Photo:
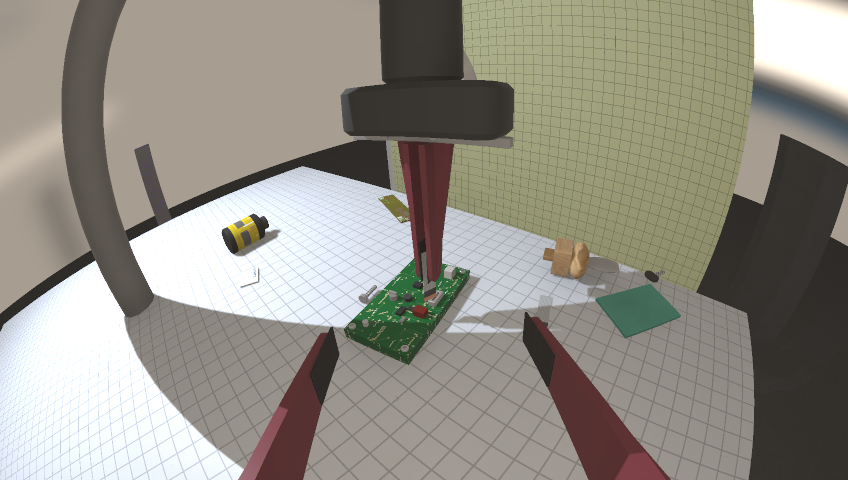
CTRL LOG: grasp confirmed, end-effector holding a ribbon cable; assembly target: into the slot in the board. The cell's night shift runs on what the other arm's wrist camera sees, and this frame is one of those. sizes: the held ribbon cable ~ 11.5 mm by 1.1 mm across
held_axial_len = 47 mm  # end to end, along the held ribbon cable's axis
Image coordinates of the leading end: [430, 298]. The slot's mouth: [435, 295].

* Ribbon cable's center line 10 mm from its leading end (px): [429, 289]
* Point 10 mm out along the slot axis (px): [435, 287]
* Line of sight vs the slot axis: 50°
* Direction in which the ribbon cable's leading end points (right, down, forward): [0.04, 0.86, 0.50]
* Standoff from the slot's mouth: 7.2 mm
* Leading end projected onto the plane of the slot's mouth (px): [430, 305]
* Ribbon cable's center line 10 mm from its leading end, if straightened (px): [429, 289]
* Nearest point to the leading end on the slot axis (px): [435, 289]
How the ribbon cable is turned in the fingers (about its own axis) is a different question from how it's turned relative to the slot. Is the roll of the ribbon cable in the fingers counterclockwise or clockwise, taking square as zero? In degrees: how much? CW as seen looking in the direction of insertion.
Can't tell exactly from this view: somewhere between 36° clockwise and 8° clockwise. A closer look or another angle would help.
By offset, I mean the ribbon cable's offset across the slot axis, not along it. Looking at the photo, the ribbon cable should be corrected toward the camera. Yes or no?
No
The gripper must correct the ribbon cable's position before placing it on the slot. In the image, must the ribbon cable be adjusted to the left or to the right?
To the right
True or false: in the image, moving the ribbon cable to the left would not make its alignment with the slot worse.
False
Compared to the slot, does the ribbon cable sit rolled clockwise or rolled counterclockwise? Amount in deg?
Hard to tell from this view: somewhere between 51° clockwise and 23° clockwise. I'd look again from closer, or from another side.
